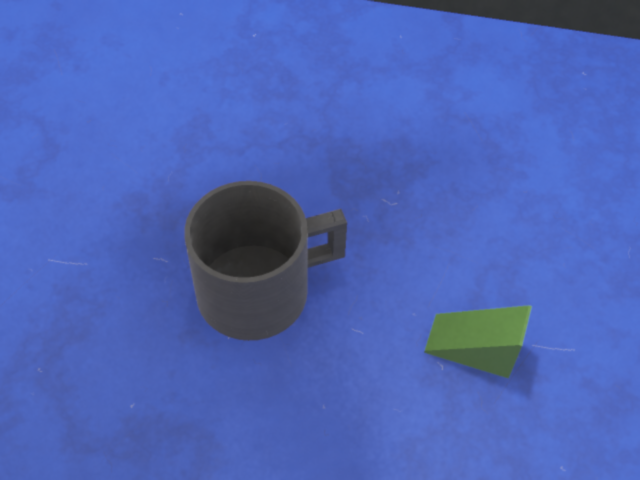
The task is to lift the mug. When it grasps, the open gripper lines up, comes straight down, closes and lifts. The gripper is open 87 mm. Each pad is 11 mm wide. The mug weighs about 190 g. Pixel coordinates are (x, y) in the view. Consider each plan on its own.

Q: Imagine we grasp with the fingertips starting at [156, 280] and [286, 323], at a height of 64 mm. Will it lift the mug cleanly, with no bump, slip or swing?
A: No.

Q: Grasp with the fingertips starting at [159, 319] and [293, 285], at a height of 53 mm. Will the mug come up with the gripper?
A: No

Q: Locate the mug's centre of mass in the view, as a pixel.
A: [258, 264]

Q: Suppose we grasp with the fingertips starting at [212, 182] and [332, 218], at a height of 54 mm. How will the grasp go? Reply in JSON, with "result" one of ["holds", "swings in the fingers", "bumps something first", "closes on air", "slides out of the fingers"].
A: {"result": "bumps something first"}

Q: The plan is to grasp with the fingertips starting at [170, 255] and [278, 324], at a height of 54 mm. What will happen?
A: It slips out as the fingers close.

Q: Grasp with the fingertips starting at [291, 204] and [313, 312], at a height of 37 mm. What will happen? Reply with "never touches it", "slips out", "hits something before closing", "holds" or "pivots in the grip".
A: holds

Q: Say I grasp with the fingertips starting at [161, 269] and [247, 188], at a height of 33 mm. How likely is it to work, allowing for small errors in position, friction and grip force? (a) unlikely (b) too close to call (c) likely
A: a

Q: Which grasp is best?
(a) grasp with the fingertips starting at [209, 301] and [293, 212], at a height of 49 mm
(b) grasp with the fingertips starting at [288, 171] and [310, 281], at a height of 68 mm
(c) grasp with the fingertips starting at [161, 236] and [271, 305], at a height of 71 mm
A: (a)
